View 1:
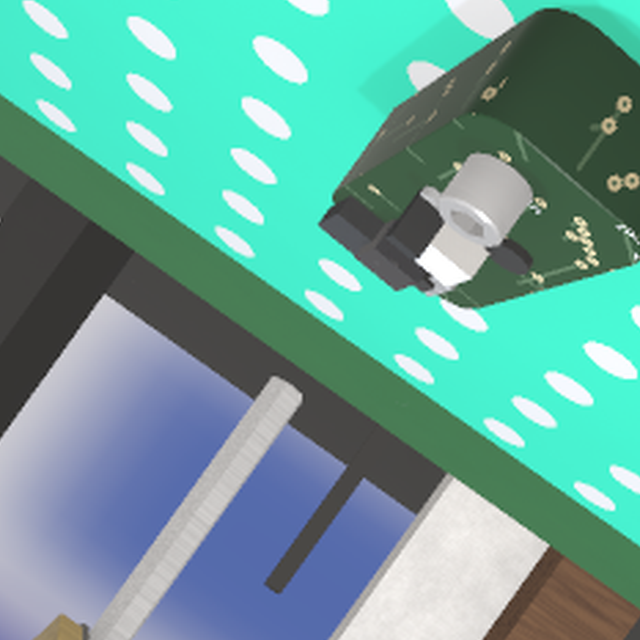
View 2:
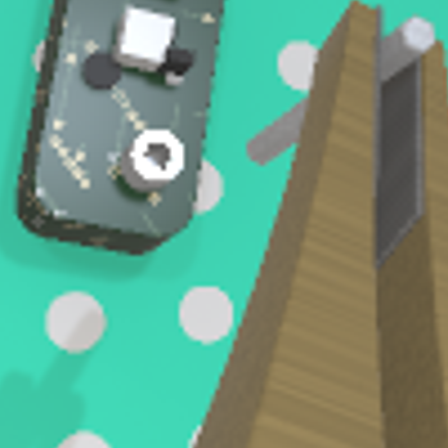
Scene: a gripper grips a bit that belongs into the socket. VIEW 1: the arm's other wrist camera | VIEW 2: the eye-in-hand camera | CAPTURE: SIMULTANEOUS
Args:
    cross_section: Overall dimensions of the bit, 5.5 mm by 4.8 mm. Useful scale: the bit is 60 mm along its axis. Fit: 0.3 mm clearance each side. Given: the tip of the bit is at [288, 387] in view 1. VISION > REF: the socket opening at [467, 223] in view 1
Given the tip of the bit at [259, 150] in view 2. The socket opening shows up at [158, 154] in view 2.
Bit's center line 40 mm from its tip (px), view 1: [110, 636]
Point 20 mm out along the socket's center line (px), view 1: [382, 343]
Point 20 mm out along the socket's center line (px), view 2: [191, 126]
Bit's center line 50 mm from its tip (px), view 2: [386, 57]
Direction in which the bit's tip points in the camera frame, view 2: [-0.44, 0.32, 0.84]
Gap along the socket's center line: 34.2 mm
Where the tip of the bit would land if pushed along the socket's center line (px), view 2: [195, 197]
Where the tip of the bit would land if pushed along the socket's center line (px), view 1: [440, 175]
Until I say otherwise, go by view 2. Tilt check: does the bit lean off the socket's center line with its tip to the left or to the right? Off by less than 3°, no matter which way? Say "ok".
ok
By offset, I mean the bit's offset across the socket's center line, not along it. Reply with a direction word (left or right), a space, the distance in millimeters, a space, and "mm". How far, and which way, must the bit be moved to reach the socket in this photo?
left 7.7 mm
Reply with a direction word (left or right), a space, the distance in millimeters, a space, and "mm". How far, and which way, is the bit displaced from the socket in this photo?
right 7.7 mm
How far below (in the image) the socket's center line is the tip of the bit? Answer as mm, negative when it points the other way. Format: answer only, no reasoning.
7.3
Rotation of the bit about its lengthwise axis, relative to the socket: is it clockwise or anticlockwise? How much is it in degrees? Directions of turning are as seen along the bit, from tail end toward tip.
Can't tell exactly from this view: somewhere between 24° clockwise and 13° anticlockwise. I'd look again from closer, or from another side.
